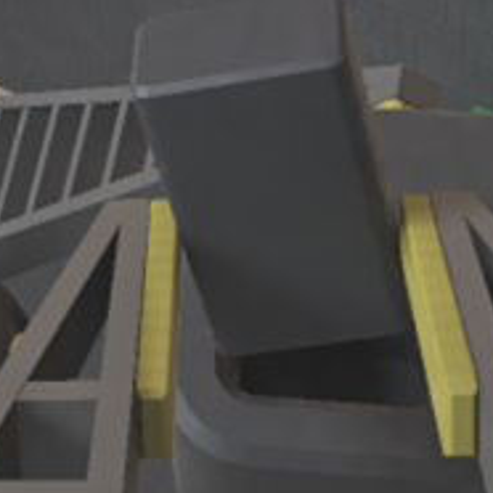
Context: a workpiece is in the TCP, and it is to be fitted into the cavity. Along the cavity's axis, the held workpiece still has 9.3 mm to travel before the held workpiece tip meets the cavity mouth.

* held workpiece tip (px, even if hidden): [314, 304]
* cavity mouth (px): [334, 332]
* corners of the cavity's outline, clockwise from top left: [237, 266], [437, 279], [439, 402], [228, 386]
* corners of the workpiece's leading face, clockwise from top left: [225, 278], [401, 253], [409, 332], [223, 357]
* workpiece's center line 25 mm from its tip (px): [246, 71]
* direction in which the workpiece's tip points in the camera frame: [0.26, 0.84, 0.47]
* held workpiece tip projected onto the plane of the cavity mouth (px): [313, 353]
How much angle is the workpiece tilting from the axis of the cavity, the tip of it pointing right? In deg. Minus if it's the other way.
+13
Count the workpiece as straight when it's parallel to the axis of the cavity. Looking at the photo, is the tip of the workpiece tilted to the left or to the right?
To the right.
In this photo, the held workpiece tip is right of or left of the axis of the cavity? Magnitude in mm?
left, 2 mm
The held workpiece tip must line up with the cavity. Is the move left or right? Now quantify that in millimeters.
right, 2 mm
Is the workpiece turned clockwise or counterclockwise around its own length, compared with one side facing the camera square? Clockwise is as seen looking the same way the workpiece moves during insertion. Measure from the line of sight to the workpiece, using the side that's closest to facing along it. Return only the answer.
clockwise
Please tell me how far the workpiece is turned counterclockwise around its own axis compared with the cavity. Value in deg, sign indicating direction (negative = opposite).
+5
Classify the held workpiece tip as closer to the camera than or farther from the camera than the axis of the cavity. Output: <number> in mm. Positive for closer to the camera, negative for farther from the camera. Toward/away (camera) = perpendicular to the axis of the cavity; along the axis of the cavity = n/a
+2
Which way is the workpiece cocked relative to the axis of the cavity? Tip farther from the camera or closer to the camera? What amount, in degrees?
closer, 17°
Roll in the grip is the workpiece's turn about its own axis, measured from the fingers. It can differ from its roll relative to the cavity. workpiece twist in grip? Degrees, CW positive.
+2°
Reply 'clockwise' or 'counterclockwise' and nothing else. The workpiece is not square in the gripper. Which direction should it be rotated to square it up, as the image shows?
counterclockwise
